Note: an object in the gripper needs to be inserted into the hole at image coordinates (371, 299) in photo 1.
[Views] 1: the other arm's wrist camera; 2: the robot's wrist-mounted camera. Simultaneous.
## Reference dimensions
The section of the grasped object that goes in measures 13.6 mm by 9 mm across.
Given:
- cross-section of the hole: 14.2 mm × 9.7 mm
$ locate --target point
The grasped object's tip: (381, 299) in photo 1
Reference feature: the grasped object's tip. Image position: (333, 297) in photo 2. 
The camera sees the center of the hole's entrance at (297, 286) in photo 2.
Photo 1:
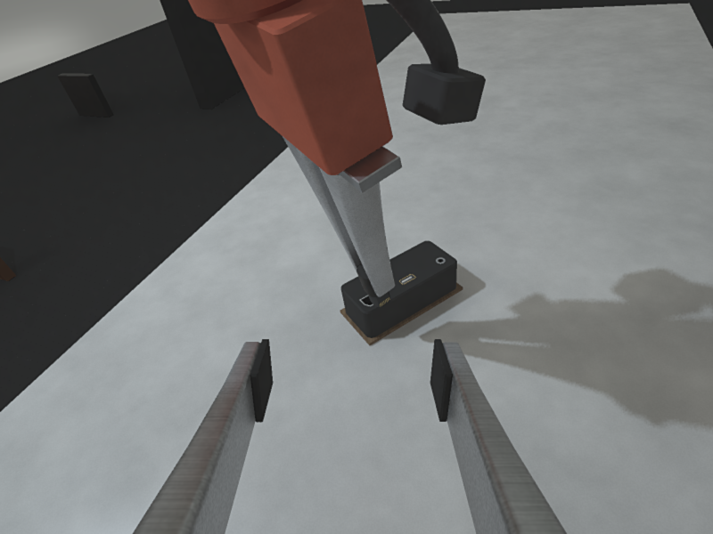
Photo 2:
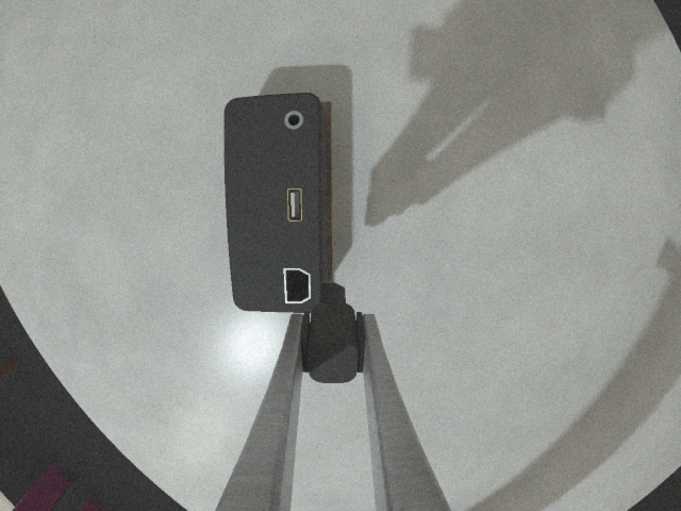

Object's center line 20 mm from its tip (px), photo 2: (332, 329)
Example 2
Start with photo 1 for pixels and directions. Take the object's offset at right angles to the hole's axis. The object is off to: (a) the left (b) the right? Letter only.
b
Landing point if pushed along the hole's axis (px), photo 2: (334, 287)
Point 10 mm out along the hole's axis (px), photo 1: (370, 289)
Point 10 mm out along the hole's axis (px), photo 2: (293, 294)
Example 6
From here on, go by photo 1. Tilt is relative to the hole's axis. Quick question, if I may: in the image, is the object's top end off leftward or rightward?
It is off 8° leftward.
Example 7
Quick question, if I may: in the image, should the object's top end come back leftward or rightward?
It should come back 8° rightward.
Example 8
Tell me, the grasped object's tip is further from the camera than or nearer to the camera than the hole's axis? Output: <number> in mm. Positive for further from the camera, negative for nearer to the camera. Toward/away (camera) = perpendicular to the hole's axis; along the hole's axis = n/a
-14
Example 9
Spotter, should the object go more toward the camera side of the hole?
No
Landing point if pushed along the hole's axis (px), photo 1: (383, 311)
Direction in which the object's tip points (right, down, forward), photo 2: [-0.02, -0.41, 0.91]
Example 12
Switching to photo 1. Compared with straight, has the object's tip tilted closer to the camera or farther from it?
Farther from the camera.
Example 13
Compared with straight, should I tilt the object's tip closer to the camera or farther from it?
Closer to the camera.
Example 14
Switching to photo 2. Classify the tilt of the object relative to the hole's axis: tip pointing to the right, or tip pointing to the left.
Left
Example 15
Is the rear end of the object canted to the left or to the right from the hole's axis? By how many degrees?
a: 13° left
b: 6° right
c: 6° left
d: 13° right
b
